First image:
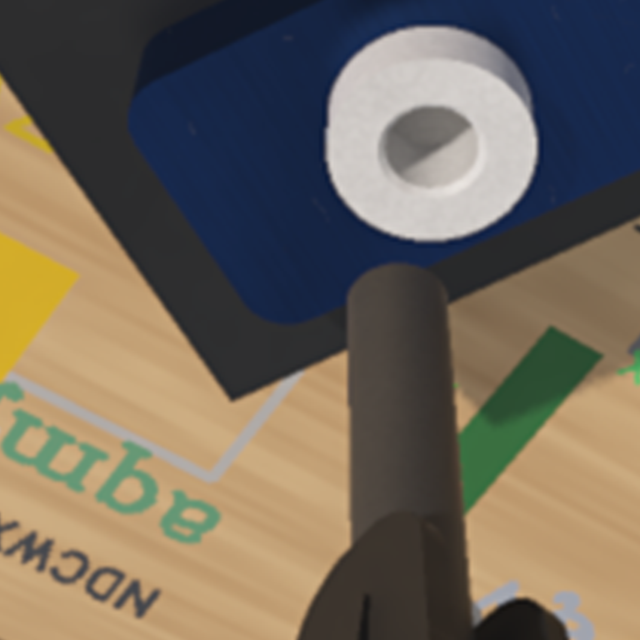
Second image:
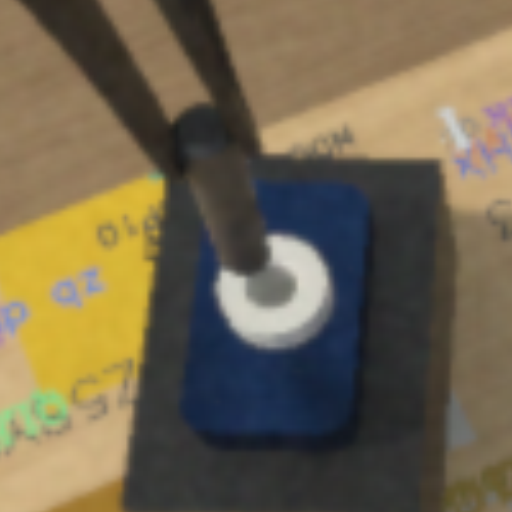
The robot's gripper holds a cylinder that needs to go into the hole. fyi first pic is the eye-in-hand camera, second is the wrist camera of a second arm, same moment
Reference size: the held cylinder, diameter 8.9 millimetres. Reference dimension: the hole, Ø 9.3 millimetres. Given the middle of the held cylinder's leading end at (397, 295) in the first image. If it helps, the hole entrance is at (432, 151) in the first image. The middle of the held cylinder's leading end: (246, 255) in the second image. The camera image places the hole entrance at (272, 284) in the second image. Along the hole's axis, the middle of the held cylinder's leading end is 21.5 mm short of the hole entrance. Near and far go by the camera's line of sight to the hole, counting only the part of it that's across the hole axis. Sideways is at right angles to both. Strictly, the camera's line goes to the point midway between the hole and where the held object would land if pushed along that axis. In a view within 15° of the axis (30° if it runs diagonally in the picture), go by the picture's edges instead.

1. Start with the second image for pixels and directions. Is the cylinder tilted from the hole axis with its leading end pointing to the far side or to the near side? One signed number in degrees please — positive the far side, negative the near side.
4
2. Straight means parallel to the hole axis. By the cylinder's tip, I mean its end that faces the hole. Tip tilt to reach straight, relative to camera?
4° toward the camera.
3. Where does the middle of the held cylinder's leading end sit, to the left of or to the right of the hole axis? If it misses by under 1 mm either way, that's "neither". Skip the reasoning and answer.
Left
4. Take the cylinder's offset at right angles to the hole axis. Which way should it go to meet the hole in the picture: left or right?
Right
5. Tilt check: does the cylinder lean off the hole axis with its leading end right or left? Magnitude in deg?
Left, 4°
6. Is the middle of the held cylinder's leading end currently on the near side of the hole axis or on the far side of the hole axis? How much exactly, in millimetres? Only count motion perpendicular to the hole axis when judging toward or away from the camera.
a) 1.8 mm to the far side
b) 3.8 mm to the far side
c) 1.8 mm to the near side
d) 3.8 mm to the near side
d
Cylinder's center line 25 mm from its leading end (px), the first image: (406, 500)
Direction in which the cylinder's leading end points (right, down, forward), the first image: [-0.08, -0.51, 0.85]
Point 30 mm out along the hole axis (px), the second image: (236, 211)
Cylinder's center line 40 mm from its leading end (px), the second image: (208, 142)
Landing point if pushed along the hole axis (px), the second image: (271, 305)
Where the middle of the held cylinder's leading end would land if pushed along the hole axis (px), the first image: (395, 170)
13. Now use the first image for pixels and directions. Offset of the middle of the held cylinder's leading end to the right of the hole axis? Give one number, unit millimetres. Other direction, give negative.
-3.7
